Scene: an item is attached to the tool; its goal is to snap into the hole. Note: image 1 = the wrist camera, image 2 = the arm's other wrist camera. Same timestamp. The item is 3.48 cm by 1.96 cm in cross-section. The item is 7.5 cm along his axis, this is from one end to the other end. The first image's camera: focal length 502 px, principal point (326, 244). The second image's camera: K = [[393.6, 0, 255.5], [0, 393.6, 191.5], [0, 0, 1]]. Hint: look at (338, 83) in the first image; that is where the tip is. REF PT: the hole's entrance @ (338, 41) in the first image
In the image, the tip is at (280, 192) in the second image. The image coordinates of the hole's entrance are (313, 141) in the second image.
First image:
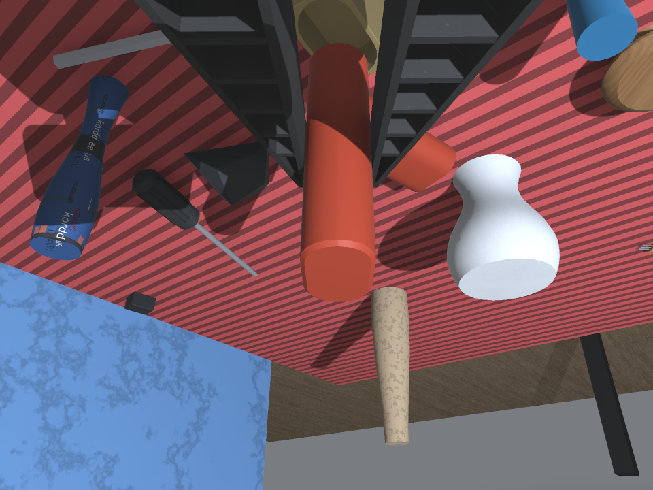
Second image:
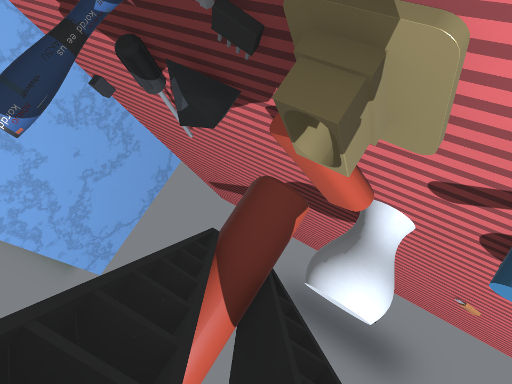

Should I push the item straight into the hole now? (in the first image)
No. Twist the item 32 deg counterclockwise, as seen from its tail end. Then slide it straight in.
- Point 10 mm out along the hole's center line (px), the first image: (338, 59)
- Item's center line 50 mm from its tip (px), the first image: (337, 201)
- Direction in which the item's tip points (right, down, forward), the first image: [0.01, -0.86, 0.51]
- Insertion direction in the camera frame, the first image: [0.01, -0.86, 0.51]
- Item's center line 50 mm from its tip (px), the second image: (199, 318)
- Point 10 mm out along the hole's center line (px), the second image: (299, 163)
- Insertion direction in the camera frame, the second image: [0.54, -0.82, 0.18]
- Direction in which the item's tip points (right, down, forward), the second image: [0.54, -0.82, 0.18]
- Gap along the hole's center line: 22.6 mm
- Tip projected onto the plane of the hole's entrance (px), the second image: (313, 141)
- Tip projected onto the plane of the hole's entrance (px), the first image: (338, 41)
